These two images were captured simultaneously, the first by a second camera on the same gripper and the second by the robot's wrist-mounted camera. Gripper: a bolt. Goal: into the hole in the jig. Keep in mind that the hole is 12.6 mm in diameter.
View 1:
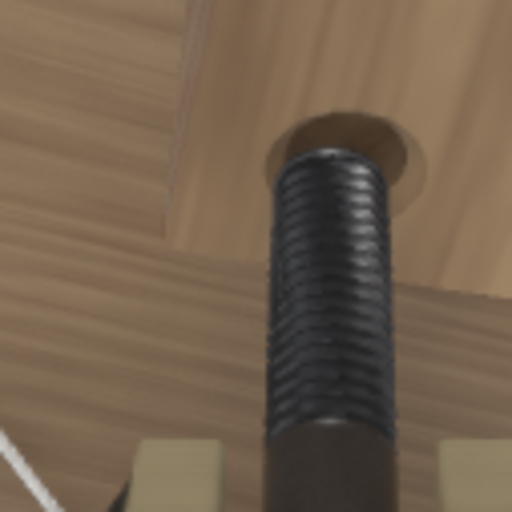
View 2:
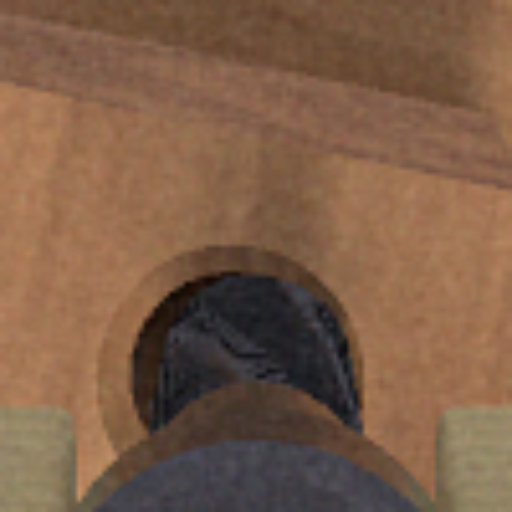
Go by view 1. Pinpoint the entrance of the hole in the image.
[346, 171]
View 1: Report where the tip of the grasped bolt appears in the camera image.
[330, 186]
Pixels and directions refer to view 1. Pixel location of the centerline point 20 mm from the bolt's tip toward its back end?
[330, 341]
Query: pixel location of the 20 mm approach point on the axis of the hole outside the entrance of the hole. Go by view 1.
[347, 324]
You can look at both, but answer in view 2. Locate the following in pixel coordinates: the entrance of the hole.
[230, 381]
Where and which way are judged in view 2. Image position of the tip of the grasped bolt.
[255, 369]
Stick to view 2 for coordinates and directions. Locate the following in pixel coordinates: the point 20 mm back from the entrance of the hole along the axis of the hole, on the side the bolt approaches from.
[227, 456]
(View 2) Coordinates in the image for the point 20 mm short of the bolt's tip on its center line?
[255, 441]
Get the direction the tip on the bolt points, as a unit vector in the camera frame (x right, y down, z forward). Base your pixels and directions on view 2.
[0.00, 0.09, 1.00]
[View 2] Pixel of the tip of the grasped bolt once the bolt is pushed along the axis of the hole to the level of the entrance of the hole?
[255, 365]
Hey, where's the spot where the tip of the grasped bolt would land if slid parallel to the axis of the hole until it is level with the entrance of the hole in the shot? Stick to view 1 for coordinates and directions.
[330, 178]
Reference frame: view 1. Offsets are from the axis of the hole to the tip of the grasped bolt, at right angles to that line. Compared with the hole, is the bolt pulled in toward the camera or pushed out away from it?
Pushed out
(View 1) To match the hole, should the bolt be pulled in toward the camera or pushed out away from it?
Pulled in
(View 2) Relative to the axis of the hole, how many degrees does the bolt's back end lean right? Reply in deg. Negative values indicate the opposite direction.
0
